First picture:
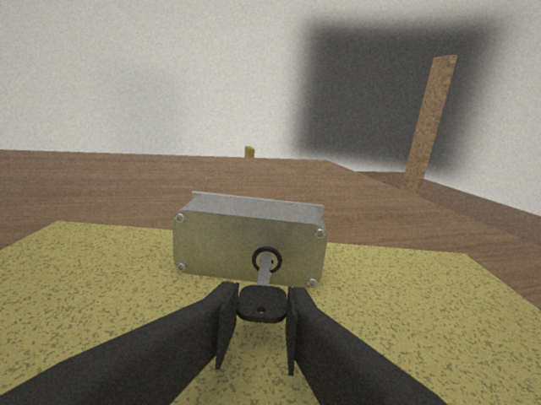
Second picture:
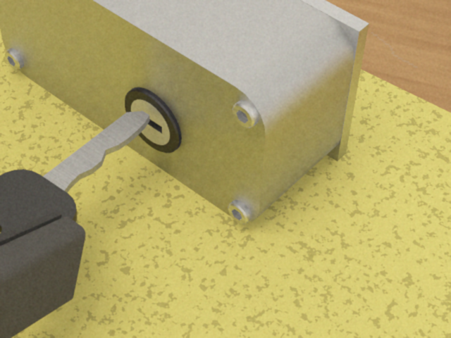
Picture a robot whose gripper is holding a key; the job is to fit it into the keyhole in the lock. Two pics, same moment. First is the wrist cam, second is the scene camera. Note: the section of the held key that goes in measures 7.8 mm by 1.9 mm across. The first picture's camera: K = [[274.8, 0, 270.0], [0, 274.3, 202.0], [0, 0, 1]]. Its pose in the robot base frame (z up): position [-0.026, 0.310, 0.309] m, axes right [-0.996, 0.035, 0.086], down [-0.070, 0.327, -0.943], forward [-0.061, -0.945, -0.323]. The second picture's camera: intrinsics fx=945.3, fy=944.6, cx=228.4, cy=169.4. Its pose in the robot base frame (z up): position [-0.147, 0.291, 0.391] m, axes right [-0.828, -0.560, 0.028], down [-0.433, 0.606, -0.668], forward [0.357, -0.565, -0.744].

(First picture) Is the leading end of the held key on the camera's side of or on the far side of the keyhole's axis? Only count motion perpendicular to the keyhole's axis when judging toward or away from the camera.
Camera's side
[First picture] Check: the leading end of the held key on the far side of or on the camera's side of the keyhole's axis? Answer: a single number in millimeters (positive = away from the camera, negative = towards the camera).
-3.9
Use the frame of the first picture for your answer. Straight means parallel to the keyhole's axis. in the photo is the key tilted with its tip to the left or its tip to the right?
left
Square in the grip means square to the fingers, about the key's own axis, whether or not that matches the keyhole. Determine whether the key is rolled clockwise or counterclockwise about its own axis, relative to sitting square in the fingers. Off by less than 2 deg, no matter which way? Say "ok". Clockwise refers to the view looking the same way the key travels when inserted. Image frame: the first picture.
ok
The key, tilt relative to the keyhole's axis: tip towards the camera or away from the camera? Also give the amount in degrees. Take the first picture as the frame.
Away, 1 deg
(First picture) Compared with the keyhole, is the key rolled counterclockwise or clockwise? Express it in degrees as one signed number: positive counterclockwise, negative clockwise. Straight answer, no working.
2
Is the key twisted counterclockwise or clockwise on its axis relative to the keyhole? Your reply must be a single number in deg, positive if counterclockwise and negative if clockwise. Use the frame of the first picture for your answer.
2
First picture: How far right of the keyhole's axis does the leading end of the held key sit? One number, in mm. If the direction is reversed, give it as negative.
0.1
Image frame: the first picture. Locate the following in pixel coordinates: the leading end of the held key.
[267, 257]
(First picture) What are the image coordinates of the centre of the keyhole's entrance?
[266, 261]
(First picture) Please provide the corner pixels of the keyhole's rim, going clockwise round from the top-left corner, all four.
[260, 258], [273, 260], [273, 263], [260, 262]
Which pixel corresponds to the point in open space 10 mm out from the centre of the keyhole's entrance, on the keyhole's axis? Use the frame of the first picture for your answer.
[265, 269]
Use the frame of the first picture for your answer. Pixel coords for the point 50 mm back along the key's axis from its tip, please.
[261, 311]
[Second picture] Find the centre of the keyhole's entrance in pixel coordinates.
[150, 122]
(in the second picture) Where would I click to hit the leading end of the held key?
[146, 115]
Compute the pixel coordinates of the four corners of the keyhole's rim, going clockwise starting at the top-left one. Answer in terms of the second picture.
[138, 111], [162, 126], [162, 133], [138, 118]
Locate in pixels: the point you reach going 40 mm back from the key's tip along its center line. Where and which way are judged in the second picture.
[29, 206]
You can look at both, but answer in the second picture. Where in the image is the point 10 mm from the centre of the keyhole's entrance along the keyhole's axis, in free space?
[122, 143]
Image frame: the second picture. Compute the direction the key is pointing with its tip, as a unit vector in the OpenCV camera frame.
[0.63, -0.56, 0.55]
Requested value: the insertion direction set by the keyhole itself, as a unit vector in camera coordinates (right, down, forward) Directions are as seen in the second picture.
[0.65, -0.55, 0.52]
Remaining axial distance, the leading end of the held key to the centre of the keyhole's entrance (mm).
1.7 mm
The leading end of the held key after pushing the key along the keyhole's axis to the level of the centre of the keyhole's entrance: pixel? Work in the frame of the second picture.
[150, 112]
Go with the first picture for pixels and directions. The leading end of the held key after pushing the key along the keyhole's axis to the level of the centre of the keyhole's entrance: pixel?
[267, 255]
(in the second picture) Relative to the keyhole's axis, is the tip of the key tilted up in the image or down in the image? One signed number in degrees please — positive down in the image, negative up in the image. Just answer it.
-1
